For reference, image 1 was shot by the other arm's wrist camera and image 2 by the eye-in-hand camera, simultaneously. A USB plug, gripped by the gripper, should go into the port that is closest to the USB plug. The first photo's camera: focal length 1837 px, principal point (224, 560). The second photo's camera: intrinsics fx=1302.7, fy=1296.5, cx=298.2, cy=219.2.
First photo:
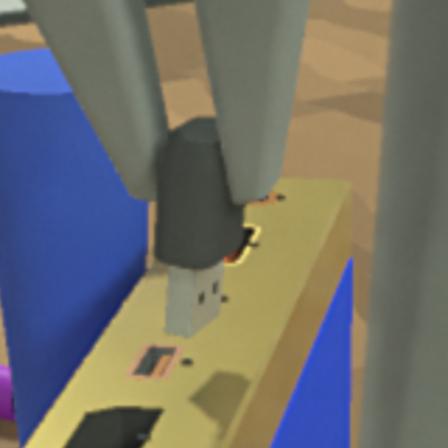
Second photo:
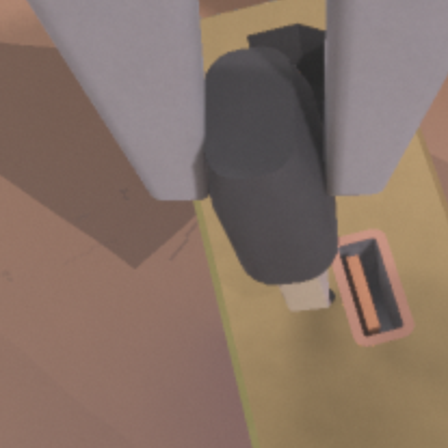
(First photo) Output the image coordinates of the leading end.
(192, 324)

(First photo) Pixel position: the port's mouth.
(155, 361)

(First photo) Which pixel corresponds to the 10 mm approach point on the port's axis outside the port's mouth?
(152, 302)

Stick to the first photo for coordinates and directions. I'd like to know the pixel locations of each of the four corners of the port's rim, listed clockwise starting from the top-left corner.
(149, 346), (178, 348), (160, 377), (131, 375)

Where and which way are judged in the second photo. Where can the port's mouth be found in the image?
(370, 286)

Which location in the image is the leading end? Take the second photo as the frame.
(307, 261)

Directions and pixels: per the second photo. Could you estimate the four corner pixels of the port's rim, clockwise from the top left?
(336, 246), (375, 237), (404, 327), (364, 337)

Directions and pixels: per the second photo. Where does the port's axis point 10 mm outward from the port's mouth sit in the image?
(366, 245)

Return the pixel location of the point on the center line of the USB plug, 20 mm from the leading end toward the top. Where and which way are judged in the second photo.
(272, 172)

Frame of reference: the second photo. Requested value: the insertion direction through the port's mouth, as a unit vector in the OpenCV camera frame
[0.08, 0.50, 0.86]

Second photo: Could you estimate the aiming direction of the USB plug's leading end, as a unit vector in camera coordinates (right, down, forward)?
[0.17, 0.47, 0.87]

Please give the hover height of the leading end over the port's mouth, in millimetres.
7.2 mm

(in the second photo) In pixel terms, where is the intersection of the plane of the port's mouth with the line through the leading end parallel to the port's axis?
(312, 290)

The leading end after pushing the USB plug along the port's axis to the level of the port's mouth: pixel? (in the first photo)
(193, 367)

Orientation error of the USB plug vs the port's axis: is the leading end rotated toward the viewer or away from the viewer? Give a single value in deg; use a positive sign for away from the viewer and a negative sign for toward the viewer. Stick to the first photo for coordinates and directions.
+0.9

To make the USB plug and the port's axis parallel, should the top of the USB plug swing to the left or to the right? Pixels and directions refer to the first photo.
left

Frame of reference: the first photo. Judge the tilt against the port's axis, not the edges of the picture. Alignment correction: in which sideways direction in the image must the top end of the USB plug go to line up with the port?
Left

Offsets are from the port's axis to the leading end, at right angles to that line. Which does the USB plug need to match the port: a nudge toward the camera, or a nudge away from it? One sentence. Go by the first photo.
It needs a nudge away from the camera.

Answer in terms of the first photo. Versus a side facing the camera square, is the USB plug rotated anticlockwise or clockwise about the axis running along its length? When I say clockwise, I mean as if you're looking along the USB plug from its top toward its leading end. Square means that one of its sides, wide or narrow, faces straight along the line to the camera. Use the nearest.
clockwise

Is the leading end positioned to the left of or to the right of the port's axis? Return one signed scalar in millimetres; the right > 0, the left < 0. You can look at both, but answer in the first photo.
+6.1

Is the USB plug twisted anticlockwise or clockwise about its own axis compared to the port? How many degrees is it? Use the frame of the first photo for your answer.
clockwise, 11.6°
